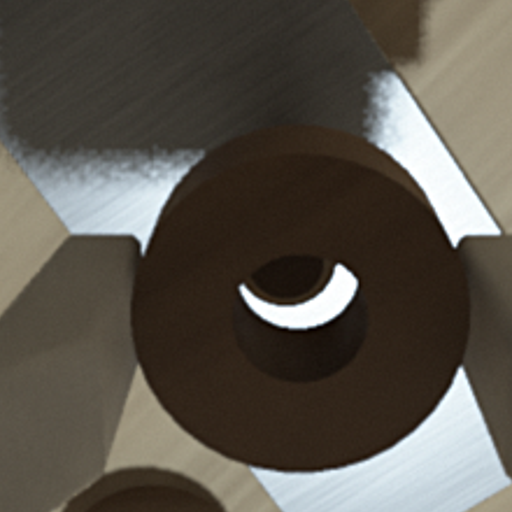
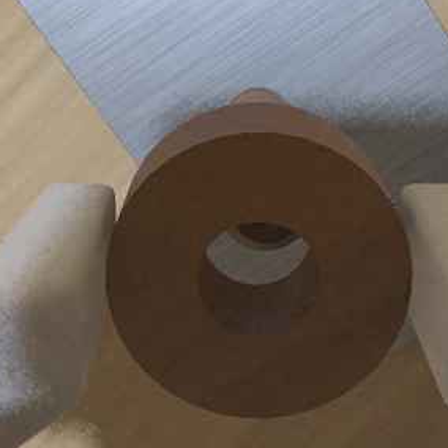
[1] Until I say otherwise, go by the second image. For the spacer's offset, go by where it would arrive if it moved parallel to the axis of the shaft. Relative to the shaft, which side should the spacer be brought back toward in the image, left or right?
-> Right
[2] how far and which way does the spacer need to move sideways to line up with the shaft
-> 1.5 mm right
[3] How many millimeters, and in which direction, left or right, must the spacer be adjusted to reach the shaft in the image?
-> 1.5 mm, right
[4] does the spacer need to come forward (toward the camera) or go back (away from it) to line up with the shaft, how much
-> forward, 1.1 mm
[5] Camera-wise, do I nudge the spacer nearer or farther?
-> nearer
